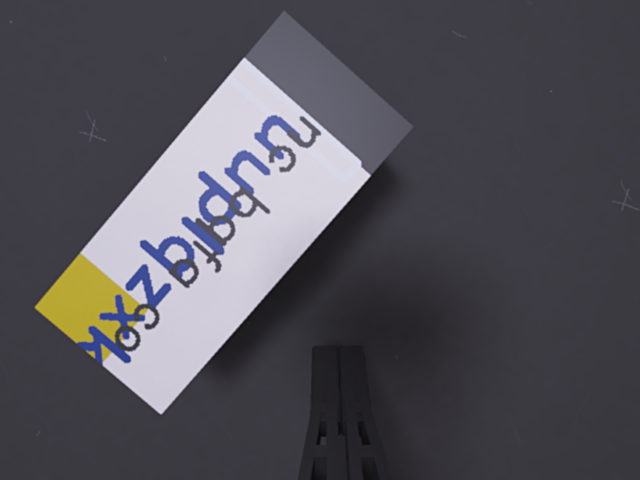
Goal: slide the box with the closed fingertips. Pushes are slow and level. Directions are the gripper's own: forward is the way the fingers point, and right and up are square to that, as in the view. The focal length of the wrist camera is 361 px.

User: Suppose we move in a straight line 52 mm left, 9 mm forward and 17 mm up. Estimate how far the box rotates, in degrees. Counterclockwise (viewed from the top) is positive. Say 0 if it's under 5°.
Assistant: -21

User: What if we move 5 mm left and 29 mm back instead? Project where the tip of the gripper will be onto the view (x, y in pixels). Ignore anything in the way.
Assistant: [325, 425]

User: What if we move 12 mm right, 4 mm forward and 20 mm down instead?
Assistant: [364, 377]

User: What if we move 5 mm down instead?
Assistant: [337, 361]
